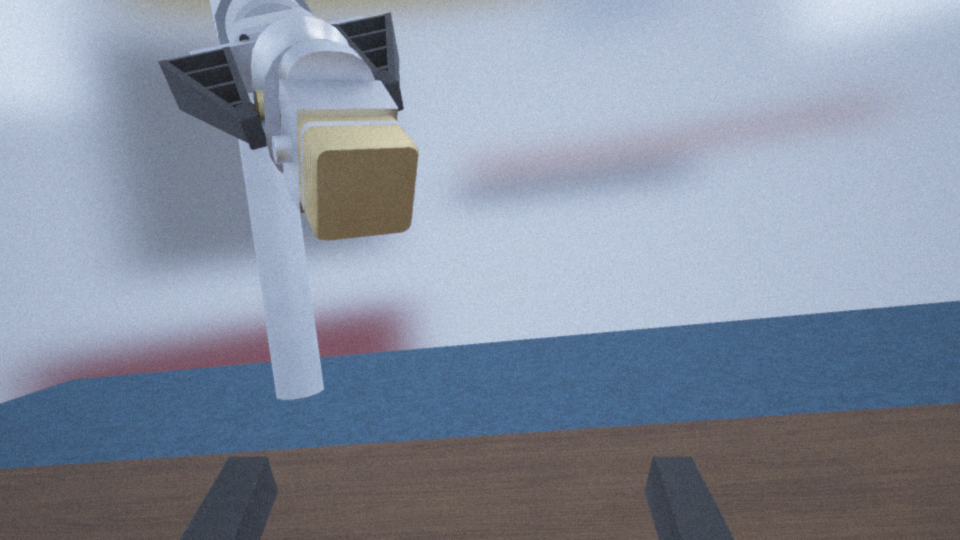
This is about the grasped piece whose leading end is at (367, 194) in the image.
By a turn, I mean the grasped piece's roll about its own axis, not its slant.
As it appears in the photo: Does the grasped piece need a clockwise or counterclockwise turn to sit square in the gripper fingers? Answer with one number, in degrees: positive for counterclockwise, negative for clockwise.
14
